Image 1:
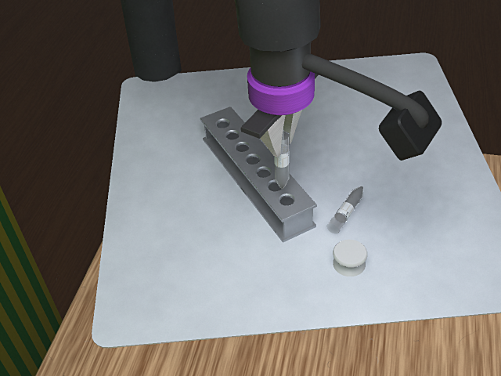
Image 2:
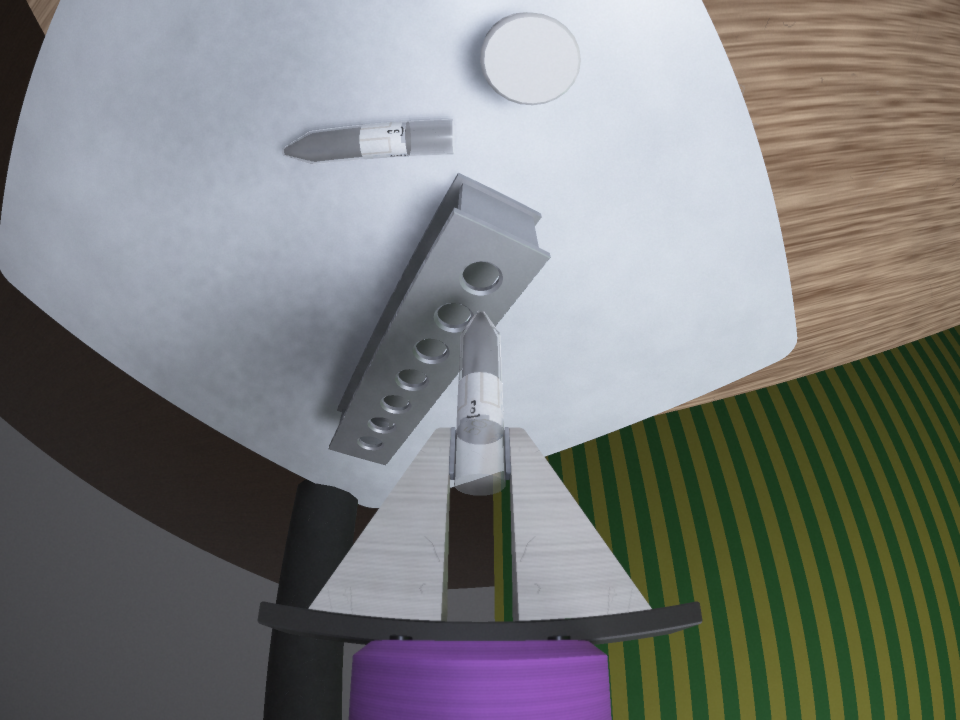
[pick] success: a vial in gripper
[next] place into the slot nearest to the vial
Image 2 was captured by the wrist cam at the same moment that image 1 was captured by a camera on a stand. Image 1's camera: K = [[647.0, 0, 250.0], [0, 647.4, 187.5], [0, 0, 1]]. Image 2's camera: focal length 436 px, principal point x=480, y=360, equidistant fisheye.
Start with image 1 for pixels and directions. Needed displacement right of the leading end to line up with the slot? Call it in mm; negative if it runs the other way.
4.7
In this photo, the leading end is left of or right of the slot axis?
left
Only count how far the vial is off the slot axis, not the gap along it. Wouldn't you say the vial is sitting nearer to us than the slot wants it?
No
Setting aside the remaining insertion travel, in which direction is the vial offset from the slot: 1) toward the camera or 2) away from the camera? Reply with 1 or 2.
2
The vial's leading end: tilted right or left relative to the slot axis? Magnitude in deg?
left, 1°
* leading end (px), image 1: x=282, y=187
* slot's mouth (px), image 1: x=286, y=199
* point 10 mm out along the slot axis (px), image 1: x=286, y=193
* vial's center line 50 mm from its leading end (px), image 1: x=281, y=152
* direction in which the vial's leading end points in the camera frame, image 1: [0.04, 0.70, 0.71]
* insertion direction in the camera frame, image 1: [0.05, 0.70, 0.71]
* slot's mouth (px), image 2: x=480, y=278
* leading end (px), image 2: x=480, y=313
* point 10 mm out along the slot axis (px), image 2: x=481, y=294
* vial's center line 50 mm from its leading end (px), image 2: x=480, y=420
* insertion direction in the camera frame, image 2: [0.00, -0.75, 0.66]
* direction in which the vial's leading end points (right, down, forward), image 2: [0.00, -0.74, 0.67]
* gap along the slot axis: 15.3 mm
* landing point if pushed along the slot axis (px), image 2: x=480, y=289
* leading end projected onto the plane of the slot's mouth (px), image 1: x=282, y=197
